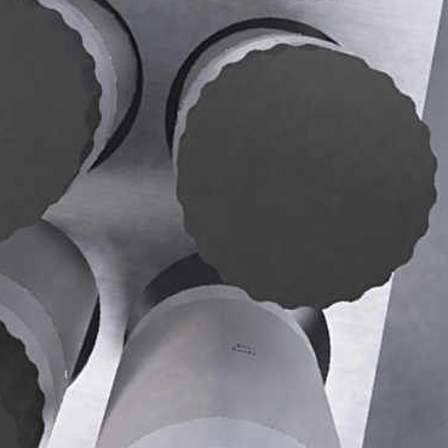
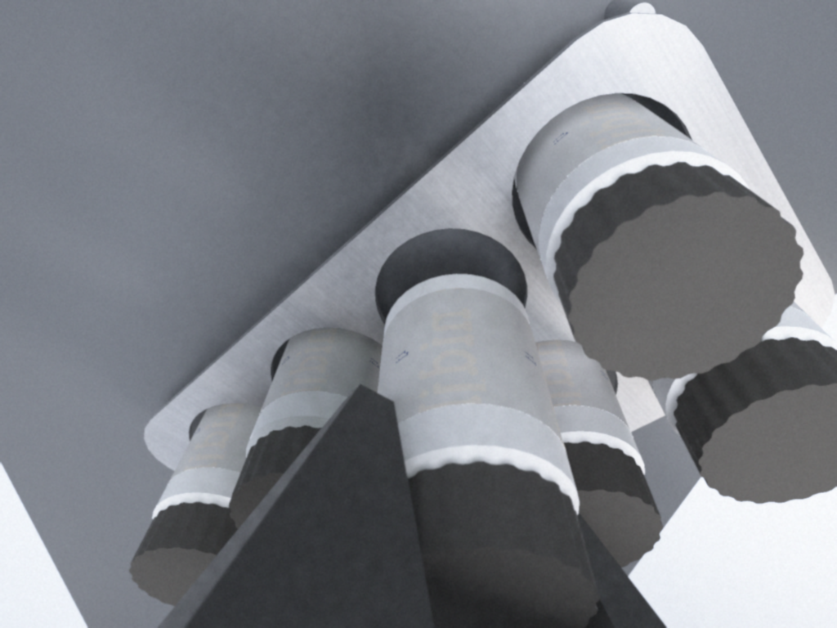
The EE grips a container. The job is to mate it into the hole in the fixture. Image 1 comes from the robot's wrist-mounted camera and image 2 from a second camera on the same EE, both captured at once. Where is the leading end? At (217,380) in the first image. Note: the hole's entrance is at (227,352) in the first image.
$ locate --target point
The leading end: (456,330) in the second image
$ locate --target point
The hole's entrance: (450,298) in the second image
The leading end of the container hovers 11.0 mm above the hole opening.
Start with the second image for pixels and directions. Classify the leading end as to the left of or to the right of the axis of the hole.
Right

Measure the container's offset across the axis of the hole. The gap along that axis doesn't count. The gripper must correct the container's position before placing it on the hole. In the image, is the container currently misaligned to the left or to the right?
To the right

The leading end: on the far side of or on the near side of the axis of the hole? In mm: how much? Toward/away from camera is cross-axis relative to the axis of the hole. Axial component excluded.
1.9 mm to the far side

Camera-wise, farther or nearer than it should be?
Farther

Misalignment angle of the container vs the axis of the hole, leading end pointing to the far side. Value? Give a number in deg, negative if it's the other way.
-1
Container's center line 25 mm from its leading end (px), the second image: (462,410)
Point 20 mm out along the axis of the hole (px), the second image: (452,348)
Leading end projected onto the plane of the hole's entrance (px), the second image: (454,304)
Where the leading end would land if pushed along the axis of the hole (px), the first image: (215,348)

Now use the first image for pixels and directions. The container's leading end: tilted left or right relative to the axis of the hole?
Right

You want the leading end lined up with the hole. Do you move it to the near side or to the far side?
Far side

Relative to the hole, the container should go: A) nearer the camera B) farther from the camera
B
